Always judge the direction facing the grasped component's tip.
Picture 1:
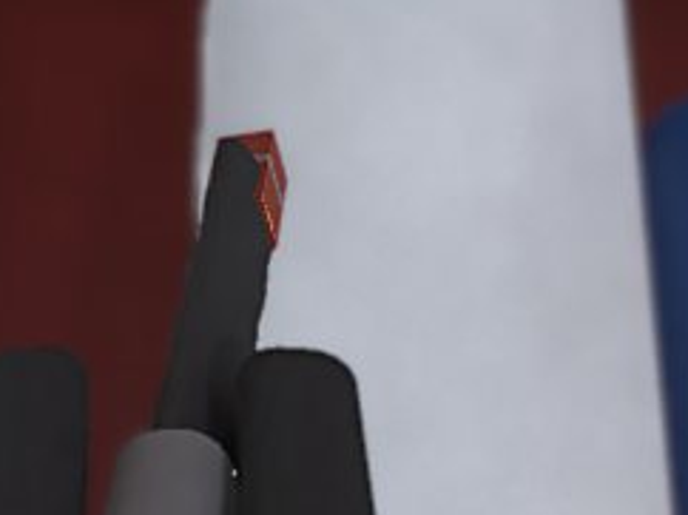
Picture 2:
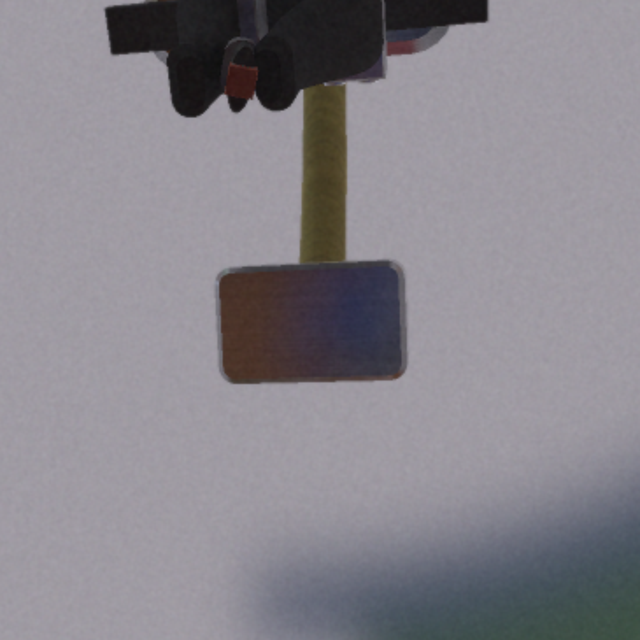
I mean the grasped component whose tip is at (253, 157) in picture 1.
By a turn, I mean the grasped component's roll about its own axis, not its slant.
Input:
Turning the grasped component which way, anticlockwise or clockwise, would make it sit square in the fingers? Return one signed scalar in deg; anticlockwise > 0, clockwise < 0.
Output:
15.2
